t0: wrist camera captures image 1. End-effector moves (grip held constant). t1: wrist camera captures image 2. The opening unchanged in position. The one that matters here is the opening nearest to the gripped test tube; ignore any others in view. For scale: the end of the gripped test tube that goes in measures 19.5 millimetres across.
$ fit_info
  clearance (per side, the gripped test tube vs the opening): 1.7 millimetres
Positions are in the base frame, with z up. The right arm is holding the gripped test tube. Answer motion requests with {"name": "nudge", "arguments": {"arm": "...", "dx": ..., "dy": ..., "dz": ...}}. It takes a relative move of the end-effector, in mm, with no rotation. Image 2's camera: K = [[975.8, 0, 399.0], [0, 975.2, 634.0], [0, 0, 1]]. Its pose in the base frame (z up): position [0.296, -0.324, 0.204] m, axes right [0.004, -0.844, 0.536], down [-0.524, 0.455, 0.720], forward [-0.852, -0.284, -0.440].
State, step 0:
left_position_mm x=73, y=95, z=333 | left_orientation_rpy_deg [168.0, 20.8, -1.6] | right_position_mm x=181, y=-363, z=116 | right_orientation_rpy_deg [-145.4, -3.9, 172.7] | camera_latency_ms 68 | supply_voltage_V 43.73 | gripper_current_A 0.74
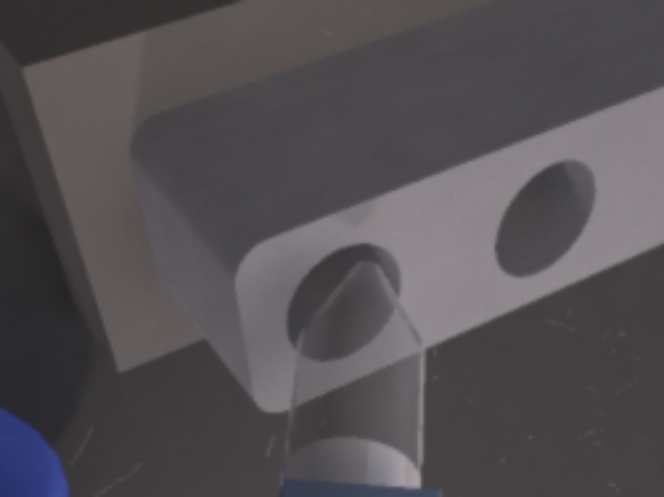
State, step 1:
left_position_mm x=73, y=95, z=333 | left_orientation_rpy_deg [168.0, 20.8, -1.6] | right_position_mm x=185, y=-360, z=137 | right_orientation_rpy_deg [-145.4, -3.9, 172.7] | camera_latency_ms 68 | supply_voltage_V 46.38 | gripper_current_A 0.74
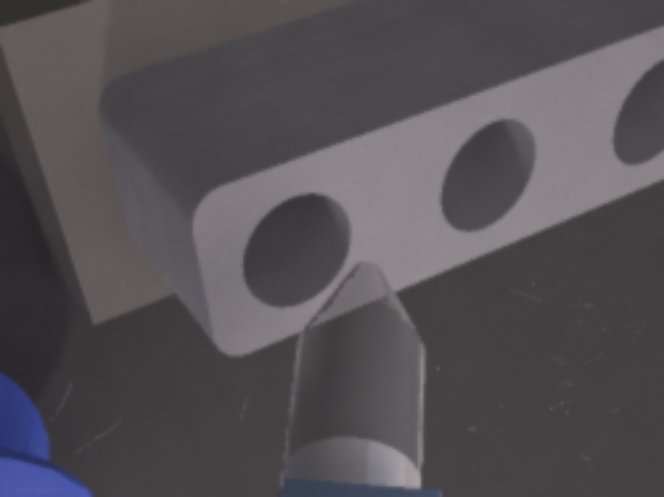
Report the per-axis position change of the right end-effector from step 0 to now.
x=4, y=3, z=21

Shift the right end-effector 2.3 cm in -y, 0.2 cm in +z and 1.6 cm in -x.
{"name": "nudge", "arguments": {"arm": "right", "dx": -16, "dy": -23, "dz": 2}}

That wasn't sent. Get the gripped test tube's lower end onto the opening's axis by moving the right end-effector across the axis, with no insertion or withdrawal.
{"name": "nudge", "arguments": {"arm": "right", "dx": -14, "dy": -1, "dz": 0}}
